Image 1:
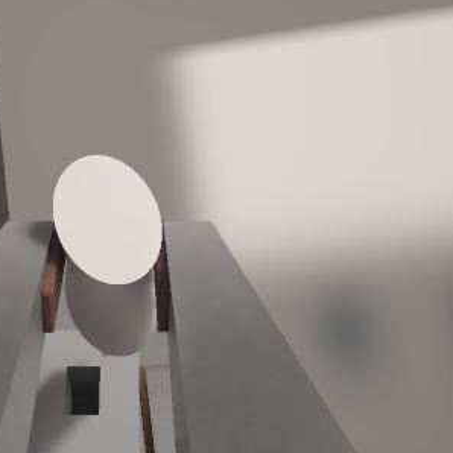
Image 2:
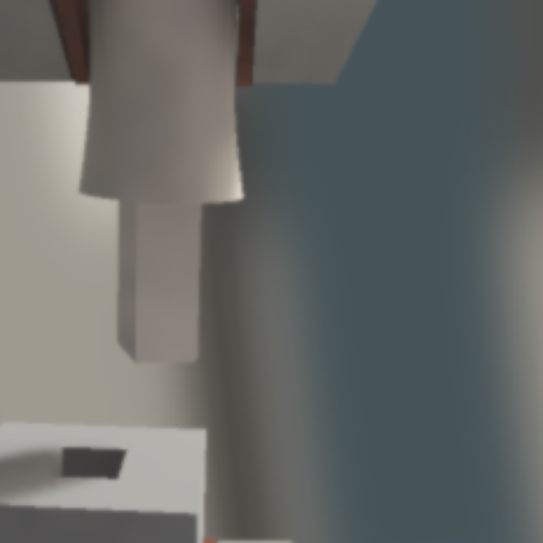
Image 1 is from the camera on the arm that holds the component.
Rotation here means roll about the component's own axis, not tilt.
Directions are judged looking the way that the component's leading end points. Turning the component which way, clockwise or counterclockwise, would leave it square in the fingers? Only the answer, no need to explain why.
Clockwise
